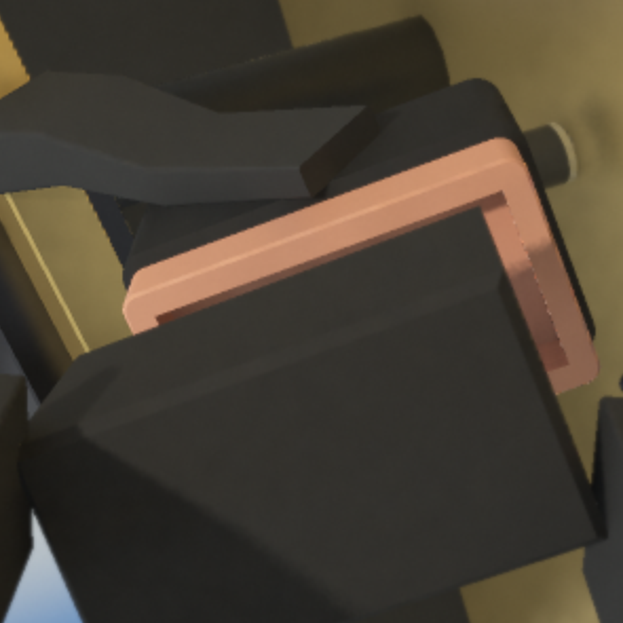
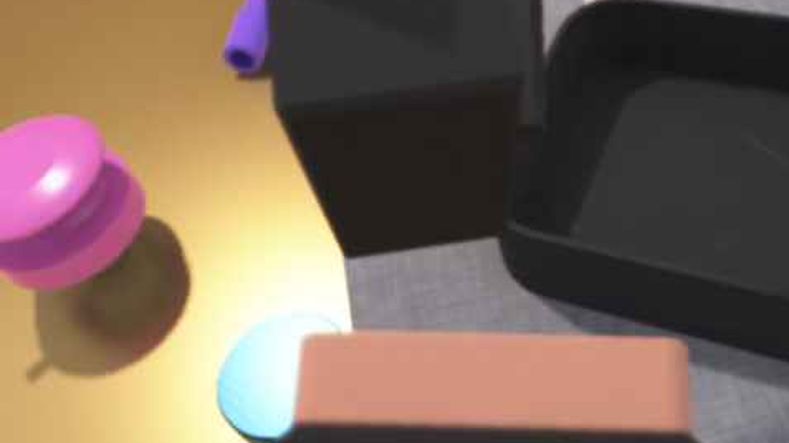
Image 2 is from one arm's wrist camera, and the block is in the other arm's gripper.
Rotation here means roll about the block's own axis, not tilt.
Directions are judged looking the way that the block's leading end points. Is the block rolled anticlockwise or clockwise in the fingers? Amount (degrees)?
anticlockwise, 24 degrees
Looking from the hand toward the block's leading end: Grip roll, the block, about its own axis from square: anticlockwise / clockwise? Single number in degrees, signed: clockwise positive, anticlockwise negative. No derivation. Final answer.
-24
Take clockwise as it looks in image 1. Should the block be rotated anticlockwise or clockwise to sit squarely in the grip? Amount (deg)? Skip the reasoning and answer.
clockwise, 24 degrees
